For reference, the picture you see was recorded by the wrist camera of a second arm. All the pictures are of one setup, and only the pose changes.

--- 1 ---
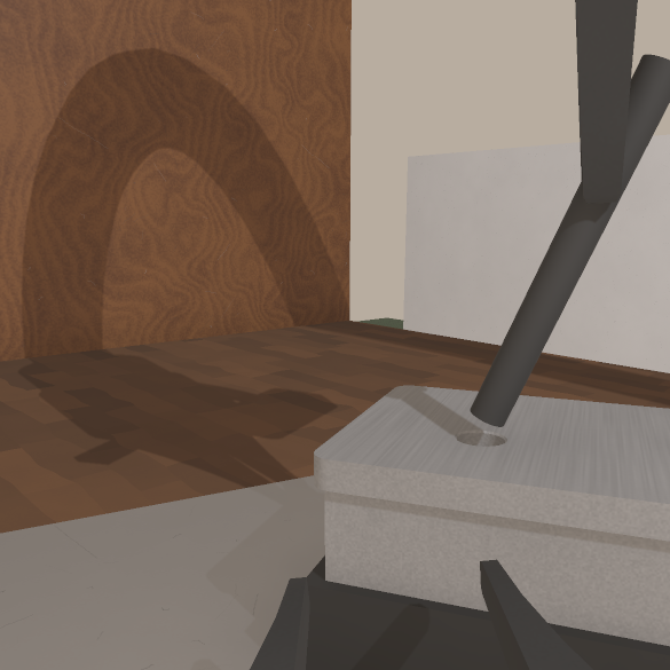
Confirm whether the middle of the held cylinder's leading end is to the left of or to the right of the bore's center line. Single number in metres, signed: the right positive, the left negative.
0.0012
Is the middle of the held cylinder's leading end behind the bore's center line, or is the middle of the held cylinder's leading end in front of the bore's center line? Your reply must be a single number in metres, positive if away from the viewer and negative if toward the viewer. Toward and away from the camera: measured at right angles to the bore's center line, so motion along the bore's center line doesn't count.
-0.0010
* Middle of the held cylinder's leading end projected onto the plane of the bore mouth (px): (485, 439)

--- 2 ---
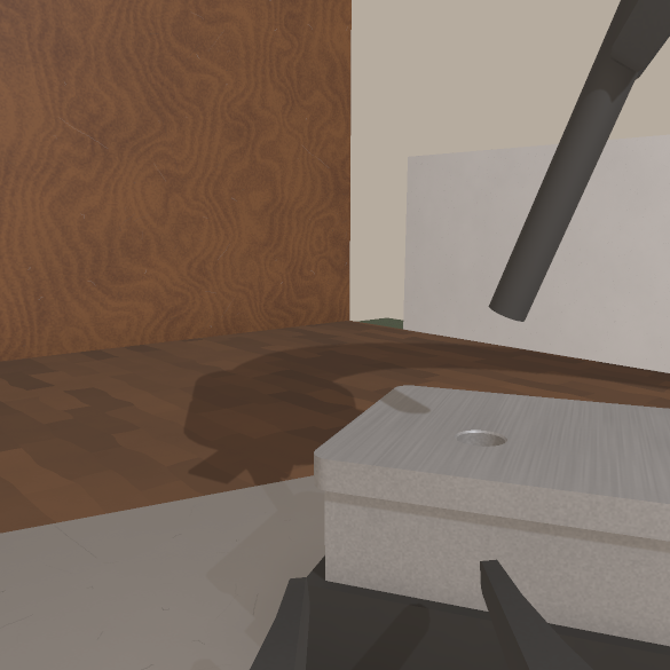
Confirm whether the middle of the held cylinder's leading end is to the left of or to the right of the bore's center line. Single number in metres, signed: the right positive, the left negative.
0.0042
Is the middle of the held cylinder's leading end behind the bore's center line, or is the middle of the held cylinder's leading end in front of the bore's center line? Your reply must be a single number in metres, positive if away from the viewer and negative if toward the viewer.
-0.0003
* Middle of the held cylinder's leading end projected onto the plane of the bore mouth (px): (498, 439)

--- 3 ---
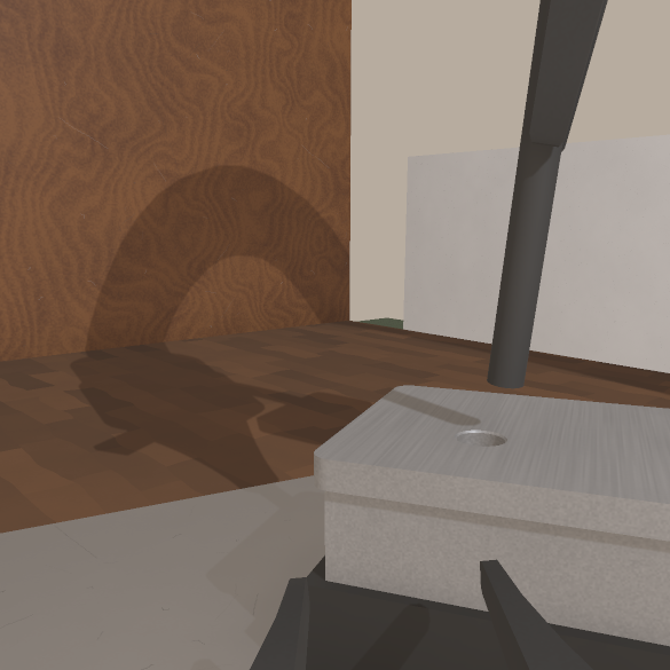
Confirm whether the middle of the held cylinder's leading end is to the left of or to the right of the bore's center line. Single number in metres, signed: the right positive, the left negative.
0.0051
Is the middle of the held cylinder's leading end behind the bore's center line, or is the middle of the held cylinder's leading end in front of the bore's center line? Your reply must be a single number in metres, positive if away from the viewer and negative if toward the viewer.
0.0046
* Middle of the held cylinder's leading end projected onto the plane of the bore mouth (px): (501, 433)
